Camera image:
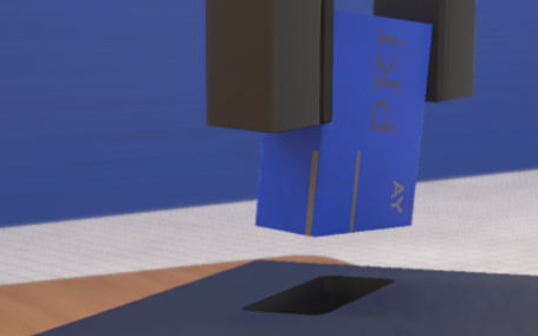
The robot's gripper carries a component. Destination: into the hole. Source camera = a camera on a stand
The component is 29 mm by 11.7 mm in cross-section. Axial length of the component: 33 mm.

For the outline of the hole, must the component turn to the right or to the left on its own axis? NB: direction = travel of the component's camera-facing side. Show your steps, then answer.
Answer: Across its leading end, its midline runs from (307, 220) to (367, 231)
Matched to the hole, that would run from (303, 220) to (370, 230)
So it's rolled about 10° to the left
Final answer: right
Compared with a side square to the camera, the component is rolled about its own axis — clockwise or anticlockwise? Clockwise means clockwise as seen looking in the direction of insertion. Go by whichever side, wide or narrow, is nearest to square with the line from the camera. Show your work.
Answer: Across its leading end, its midline runs from (307, 220) to (367, 231)
Square to the camera, that would run from (300, 222) to (373, 229)
So it's rolled about 34° clockwise
Final answer: clockwise
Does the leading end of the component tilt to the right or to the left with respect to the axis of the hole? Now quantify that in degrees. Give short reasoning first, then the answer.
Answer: Leading end at (336, 225)
30 mm back along its center line: (355, 37)
If it were straight, that would be at (334, 36)
The difference has a component of 21.1 px to the right
At about 6.37 px/mm, that's 21.1 / 6.37 = 3.3 mm
Its tail end leans asin(3.3 / 30) = 6° that way, so its leading end points to the left
Final answer: 6 deg left
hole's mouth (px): (322, 293)
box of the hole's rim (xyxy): [236, 274, 400, 316]
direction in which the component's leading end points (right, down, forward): [-0.10, 0.99, 0.10]
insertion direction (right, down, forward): [0.01, 0.99, 0.11]
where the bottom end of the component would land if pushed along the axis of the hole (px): (337, 294)
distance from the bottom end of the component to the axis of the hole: 2.6 mm
